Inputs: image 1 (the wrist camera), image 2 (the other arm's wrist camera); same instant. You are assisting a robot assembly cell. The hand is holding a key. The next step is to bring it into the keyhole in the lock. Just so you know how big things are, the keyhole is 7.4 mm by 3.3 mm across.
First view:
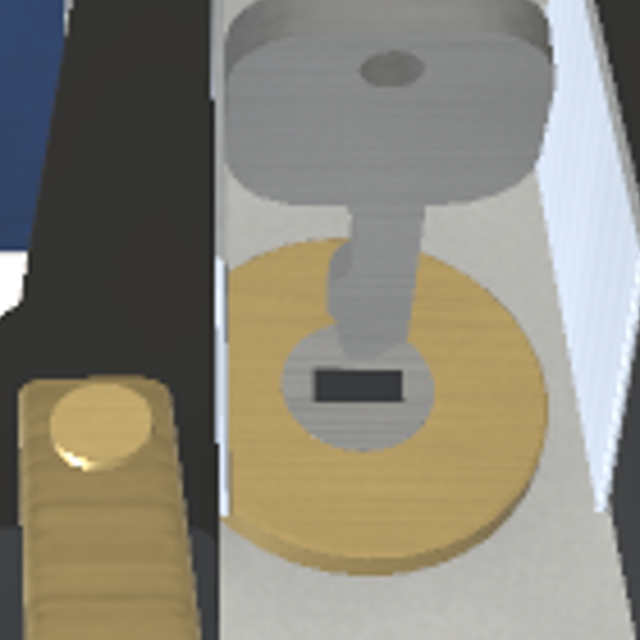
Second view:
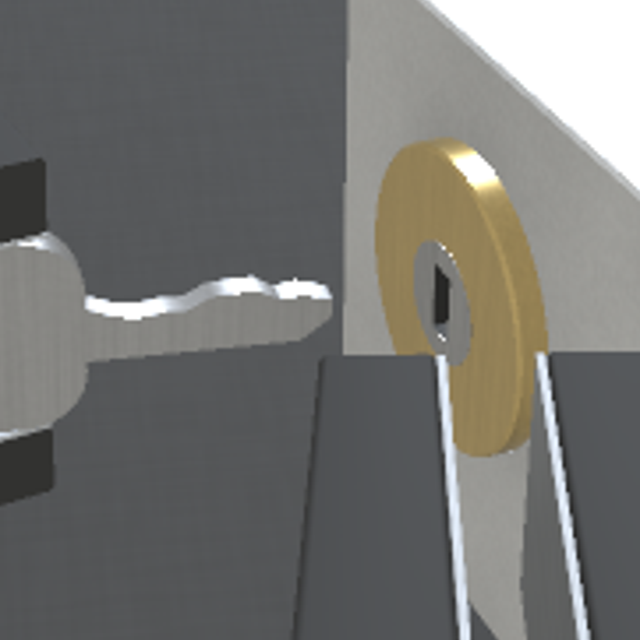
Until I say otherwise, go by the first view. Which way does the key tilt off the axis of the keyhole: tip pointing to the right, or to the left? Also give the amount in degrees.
right, 1.8 deg

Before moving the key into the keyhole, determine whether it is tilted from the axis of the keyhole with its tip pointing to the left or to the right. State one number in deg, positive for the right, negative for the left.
1.8

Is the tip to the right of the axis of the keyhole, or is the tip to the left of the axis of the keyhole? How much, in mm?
left, 0.4 mm

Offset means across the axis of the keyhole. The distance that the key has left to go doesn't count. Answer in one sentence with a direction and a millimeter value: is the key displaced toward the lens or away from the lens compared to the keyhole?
It is displaced 3.5 mm toward the lens.

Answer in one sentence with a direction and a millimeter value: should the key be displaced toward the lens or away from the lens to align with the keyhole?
It should be displaced 3.5 mm away from the lens.

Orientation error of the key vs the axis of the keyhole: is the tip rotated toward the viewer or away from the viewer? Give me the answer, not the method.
away
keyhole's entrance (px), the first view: [357, 385]
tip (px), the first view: [360, 343]
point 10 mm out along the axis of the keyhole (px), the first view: [370, 314]
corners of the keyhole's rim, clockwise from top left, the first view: [312, 368], [401, 370], [403, 403], [314, 401]
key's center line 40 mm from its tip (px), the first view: [389, 50]
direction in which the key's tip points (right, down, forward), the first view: [0.02, 0.56, 0.83]
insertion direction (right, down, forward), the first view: [-0.04, 0.67, 0.74]
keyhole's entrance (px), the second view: [441, 303]
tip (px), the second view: [328, 301]
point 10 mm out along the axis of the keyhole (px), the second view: [348, 326]
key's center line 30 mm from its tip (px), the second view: [21, 330]
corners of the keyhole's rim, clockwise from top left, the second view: [435, 263], [450, 280], [447, 343], [432, 326]
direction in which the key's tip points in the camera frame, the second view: [0.96, -0.12, 0.23]
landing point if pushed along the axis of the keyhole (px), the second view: [426, 277]
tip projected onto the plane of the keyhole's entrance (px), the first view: [347, 419]

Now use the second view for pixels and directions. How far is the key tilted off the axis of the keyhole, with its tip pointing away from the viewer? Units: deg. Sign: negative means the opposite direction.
-4.7

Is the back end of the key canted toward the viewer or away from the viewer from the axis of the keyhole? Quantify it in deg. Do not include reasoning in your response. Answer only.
away, 4.7 deg
